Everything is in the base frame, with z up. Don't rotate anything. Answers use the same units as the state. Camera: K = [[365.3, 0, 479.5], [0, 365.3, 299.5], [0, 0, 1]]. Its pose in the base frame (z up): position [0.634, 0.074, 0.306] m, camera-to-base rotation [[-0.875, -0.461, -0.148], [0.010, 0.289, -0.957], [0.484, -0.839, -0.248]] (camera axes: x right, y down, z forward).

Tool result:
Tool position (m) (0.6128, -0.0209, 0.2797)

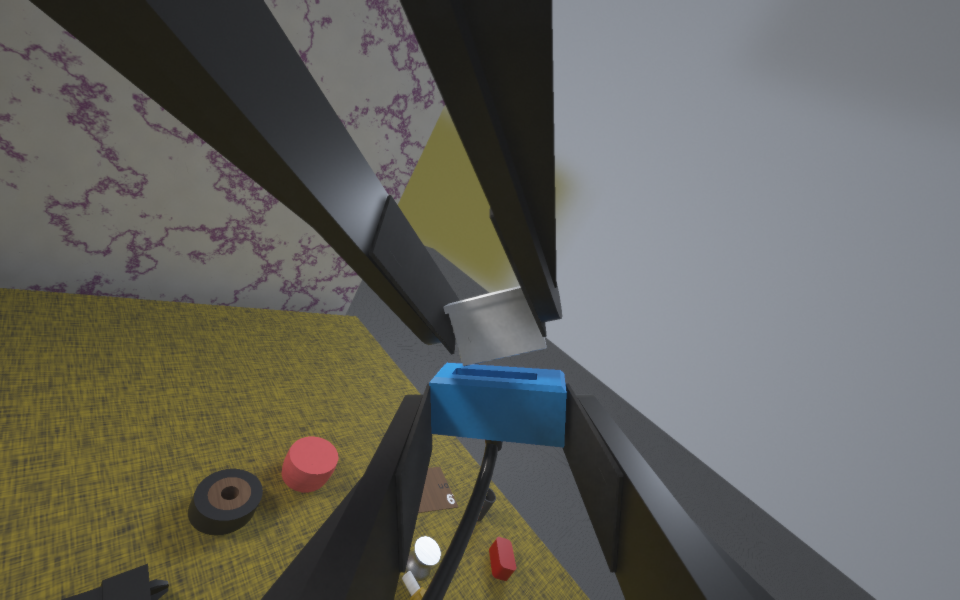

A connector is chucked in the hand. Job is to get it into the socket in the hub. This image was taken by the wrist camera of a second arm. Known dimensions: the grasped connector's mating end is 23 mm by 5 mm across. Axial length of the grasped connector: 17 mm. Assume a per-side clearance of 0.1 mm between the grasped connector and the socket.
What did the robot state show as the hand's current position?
(0.6128, -0.0209, 0.2797)

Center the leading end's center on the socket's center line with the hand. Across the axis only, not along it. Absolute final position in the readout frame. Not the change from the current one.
(0.6150, -0.0221, 0.2783)
